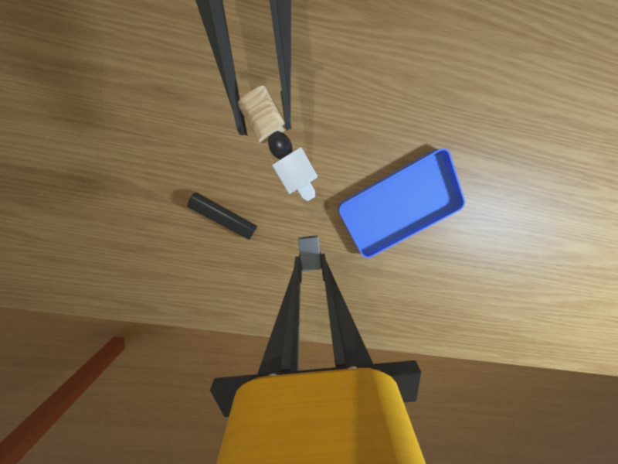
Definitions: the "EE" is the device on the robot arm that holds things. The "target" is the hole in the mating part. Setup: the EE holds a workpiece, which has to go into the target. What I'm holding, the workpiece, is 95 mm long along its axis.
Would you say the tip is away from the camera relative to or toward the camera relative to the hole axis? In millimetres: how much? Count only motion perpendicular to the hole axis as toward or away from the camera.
Unclear from this view: probably between 10 mm toward and 11 mm away. A closer look or another angle would help.
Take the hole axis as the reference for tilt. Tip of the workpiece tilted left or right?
Right
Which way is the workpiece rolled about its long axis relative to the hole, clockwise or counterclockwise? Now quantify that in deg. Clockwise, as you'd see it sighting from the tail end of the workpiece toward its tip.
Unclear from this view: probably between 22° clockwise and 12° counterclockwise. A closer look or another angle would help.
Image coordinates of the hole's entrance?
(308, 237)
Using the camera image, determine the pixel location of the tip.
(311, 199)
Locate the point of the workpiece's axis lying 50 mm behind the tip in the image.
(281, 148)
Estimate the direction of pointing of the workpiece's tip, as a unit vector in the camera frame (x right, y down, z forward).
[0.51, 0.85, 0.15]
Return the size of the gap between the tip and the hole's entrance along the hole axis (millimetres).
35 mm
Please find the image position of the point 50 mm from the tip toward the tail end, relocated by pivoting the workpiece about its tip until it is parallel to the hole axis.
(304, 140)
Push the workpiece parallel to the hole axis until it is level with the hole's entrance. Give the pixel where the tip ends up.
(315, 236)
